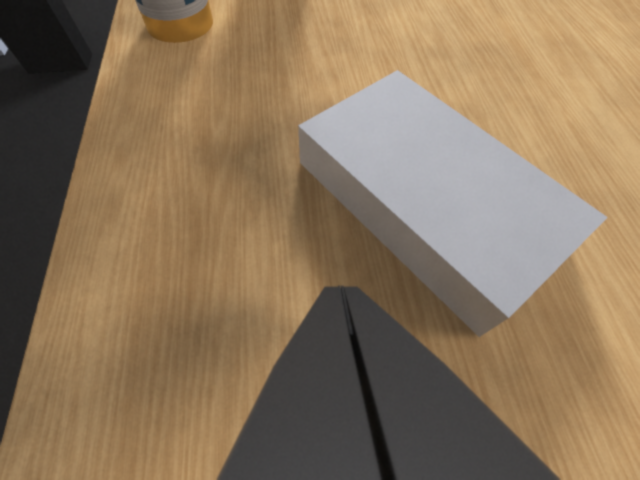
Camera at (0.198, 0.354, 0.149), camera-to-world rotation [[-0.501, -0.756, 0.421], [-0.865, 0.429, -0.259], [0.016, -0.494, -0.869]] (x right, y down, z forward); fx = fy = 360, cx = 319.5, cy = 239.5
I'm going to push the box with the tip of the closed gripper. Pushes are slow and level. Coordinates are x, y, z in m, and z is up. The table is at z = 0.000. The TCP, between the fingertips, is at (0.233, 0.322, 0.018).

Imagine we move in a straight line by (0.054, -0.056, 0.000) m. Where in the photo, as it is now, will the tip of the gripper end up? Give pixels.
(379, 157)

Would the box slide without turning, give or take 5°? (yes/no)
no
